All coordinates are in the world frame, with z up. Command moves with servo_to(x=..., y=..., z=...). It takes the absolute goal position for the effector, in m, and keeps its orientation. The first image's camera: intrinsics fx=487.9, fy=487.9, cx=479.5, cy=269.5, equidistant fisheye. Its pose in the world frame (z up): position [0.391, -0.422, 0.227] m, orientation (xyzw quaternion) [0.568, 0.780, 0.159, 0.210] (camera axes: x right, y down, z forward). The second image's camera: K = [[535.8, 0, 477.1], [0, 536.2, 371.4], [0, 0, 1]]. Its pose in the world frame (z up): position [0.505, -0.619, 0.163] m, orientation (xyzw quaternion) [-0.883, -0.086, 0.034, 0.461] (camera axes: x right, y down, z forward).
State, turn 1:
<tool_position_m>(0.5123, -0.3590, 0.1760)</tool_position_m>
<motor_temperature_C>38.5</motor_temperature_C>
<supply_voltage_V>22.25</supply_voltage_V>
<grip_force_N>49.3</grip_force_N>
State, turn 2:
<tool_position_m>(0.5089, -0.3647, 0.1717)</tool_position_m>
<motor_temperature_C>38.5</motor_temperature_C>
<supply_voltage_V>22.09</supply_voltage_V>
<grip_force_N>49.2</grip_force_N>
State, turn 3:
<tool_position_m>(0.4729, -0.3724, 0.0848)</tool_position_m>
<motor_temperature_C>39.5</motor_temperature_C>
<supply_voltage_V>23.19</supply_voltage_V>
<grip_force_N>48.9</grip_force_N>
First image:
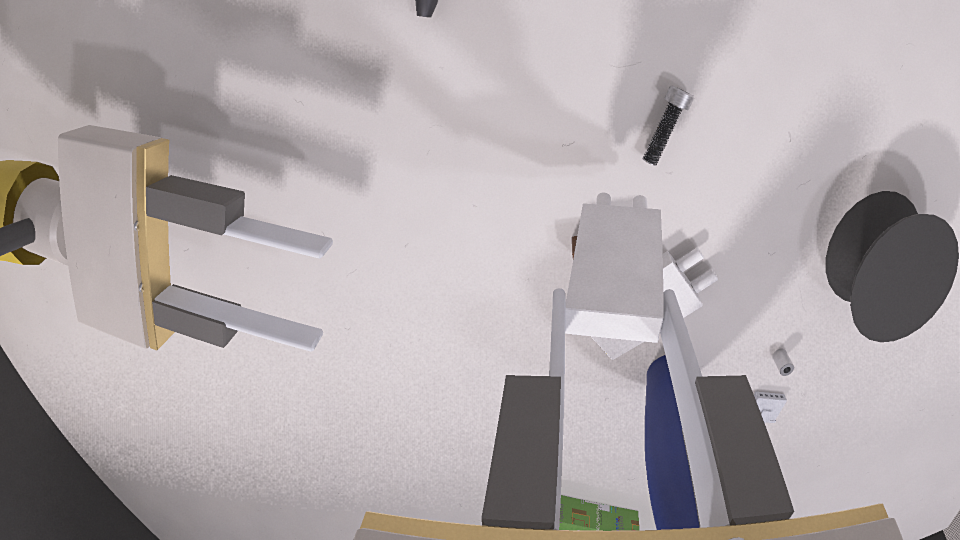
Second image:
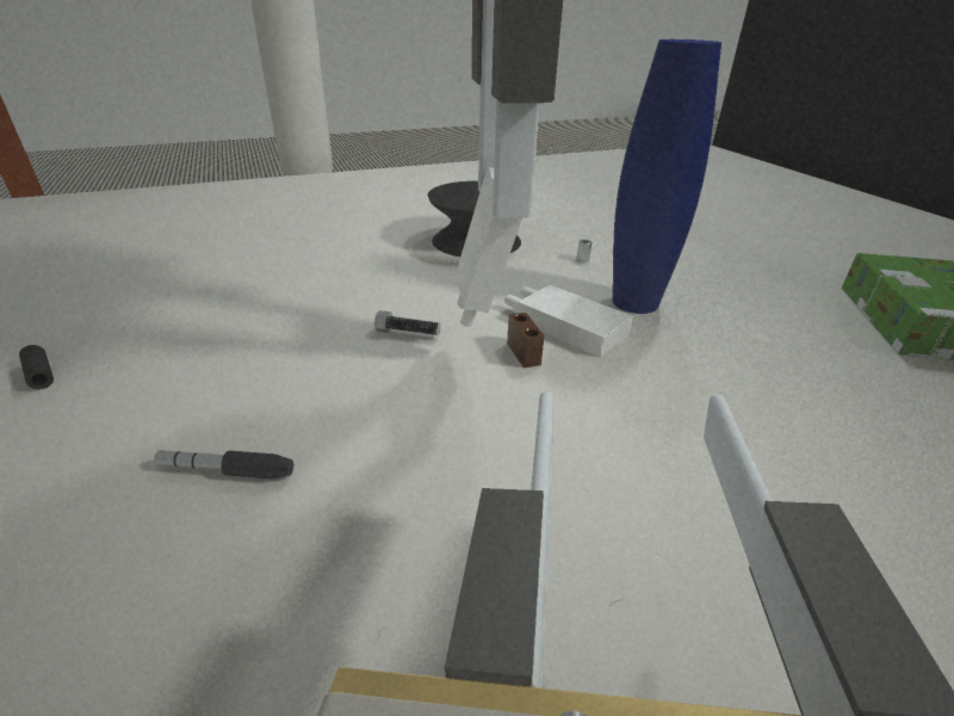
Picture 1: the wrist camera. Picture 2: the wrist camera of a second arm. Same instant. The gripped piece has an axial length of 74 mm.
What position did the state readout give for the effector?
(0.4729, -0.3724, 0.0848)
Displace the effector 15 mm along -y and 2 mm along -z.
servo_to(x=0.4729, y=-0.3874, z=0.0828)
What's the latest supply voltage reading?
23.19 V
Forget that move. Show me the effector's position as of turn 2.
(0.5089, -0.3647, 0.1717)
